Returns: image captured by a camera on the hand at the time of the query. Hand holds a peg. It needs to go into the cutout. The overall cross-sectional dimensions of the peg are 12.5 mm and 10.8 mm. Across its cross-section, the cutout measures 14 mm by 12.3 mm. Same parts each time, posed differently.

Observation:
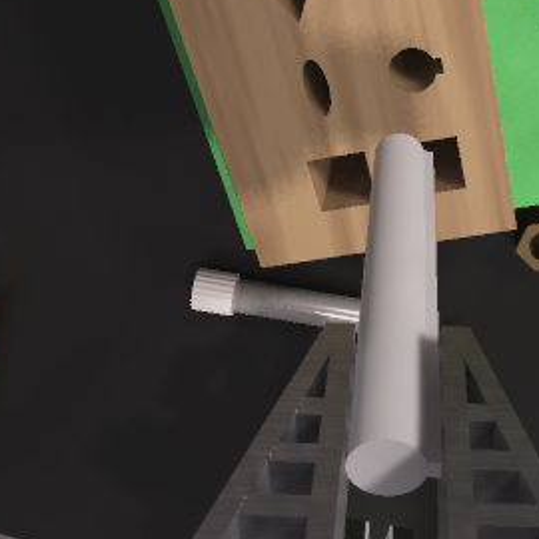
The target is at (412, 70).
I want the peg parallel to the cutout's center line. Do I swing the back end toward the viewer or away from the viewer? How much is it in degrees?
1.3° toward

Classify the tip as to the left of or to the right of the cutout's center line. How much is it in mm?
1.6 mm left

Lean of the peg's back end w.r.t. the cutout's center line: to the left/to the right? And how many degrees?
1.0° right
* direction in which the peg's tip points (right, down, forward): [0.04, -0.56, 0.83]

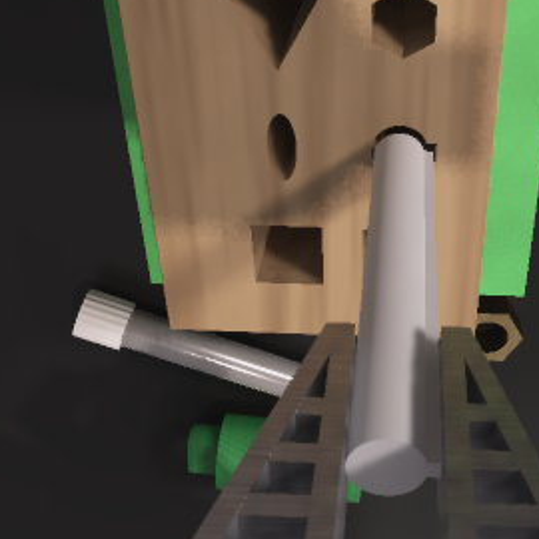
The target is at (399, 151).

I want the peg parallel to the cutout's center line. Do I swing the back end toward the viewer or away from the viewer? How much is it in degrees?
0.0°

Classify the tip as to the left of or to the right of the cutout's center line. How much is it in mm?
0.0 mm

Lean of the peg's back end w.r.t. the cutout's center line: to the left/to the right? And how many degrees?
0.0°
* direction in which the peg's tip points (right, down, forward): [0.04, -0.56, 0.83]

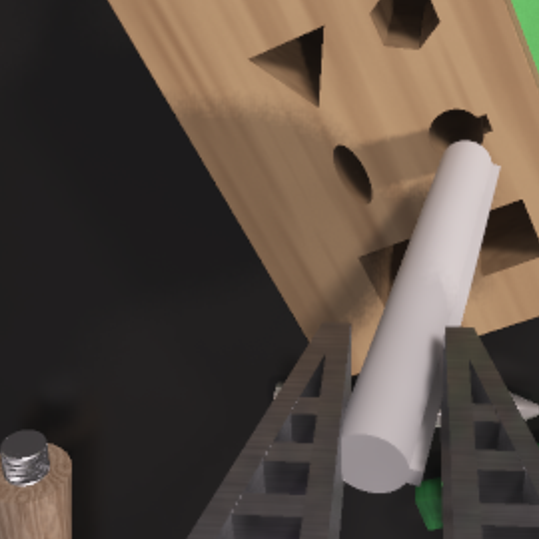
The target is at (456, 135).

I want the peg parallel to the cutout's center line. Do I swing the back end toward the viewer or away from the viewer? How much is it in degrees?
3.4° toward

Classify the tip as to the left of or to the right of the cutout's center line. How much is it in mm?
2.1 mm right

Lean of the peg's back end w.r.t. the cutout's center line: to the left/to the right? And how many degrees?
9.2° left
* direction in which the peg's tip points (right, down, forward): [0.24, -0.53, 0.81]

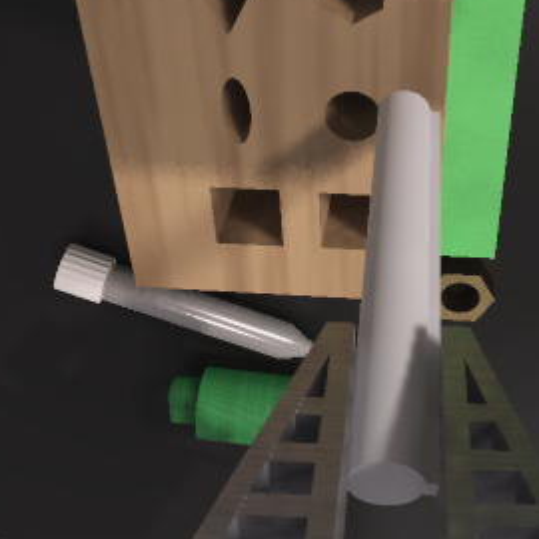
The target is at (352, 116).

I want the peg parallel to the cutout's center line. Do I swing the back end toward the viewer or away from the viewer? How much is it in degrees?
5.7° toward

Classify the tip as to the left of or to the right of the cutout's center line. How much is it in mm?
10.7 mm right

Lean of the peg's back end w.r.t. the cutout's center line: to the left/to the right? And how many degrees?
1.8° right
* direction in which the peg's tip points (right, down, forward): [0.05, -0.69, 0.73]

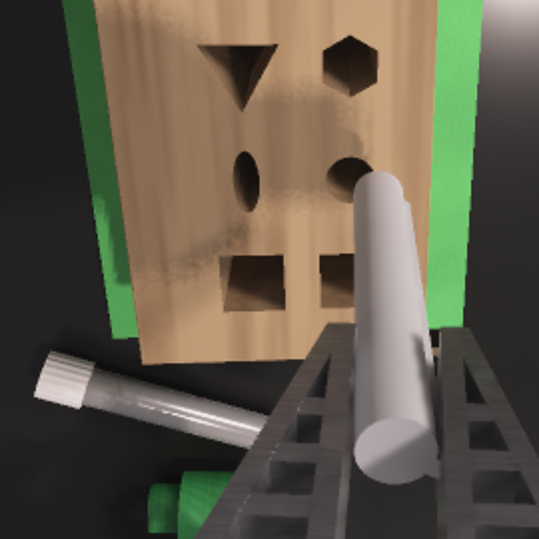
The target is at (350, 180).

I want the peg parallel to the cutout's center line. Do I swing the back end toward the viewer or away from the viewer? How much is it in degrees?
0.7° away

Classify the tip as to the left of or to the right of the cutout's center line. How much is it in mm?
5.9 mm right

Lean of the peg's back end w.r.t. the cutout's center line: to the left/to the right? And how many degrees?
2.6° left
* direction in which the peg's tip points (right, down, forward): [-0.02, -0.44, 0.90]
